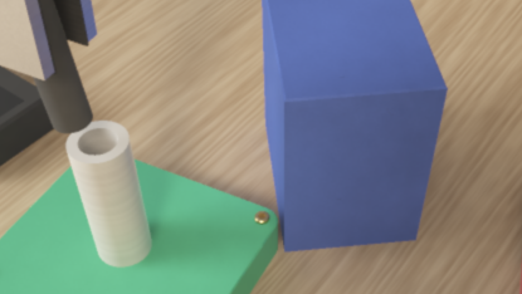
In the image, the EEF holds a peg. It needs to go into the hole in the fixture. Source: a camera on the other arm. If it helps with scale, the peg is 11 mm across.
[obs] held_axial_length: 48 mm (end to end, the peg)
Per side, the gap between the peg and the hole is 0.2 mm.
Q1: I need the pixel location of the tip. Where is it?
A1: (72, 119)
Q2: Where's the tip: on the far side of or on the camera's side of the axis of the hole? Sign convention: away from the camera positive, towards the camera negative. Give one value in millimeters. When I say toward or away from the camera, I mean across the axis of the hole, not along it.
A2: -1.3
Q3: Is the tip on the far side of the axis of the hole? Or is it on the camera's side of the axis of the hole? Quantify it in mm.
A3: 1.3 mm to the camera's side
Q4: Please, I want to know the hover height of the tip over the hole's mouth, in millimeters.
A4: 10.6
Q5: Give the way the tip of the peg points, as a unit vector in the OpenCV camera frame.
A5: [0.08, 0.64, 0.76]
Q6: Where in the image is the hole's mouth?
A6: (97, 141)
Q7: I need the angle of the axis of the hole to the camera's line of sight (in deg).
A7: 49
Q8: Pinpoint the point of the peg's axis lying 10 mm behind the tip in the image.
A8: (61, 90)
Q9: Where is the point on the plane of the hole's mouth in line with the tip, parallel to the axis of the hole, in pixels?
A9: (81, 148)
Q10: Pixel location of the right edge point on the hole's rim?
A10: (117, 136)
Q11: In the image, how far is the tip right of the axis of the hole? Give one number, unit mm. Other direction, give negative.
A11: -4.9
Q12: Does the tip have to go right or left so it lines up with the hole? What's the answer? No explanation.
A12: right
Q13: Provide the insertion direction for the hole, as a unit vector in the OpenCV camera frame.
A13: [0.02, 0.66, 0.75]
